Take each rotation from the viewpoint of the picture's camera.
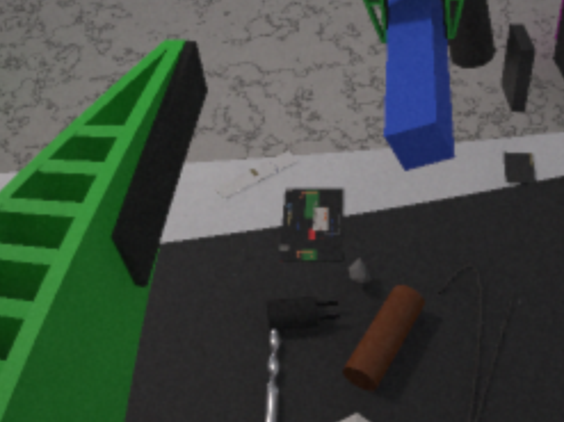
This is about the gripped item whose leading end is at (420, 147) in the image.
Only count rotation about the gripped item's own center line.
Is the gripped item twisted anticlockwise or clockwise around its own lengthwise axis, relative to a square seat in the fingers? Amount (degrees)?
anticlockwise, 17 degrees
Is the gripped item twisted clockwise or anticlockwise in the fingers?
anticlockwise
